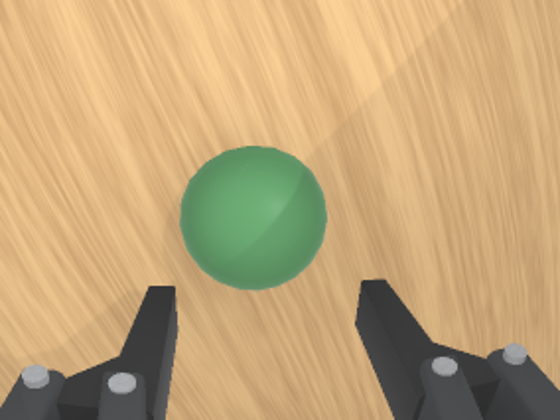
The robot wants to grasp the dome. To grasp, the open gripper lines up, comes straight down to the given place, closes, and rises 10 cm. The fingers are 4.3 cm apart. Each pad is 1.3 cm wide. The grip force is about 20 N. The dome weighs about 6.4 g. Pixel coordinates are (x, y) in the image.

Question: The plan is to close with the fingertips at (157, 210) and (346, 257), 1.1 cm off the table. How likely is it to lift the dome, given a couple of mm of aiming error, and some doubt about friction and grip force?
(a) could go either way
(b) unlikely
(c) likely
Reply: a
